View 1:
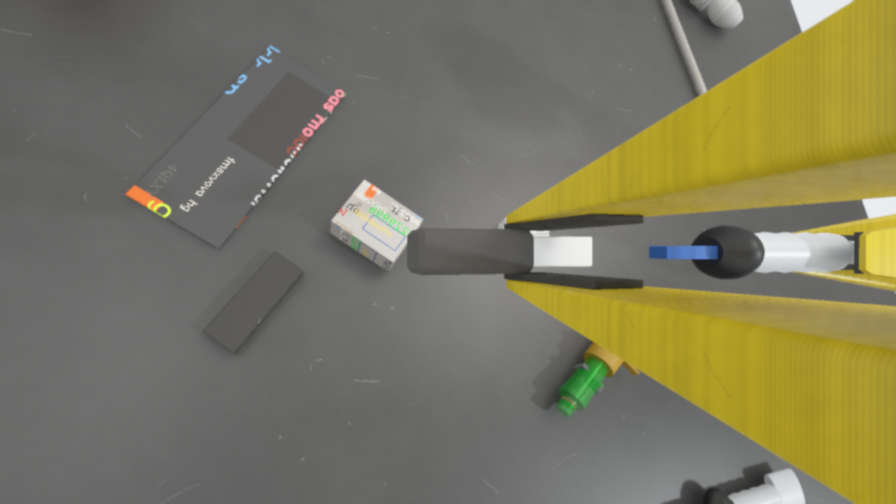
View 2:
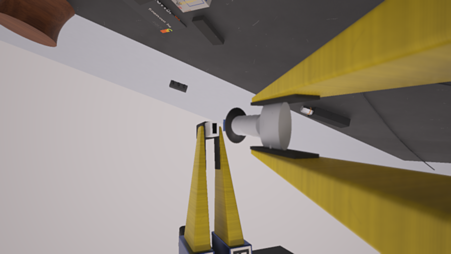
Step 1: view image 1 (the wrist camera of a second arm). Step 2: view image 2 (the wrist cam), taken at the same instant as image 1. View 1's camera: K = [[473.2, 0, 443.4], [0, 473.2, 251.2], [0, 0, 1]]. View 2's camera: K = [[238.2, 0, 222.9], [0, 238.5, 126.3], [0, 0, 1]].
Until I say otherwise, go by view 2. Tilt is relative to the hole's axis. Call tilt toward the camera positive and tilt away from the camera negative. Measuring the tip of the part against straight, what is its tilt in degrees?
-2°
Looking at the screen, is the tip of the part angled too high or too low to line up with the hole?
Too high
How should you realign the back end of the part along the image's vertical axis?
Tilt it up
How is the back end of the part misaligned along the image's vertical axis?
Tilted down
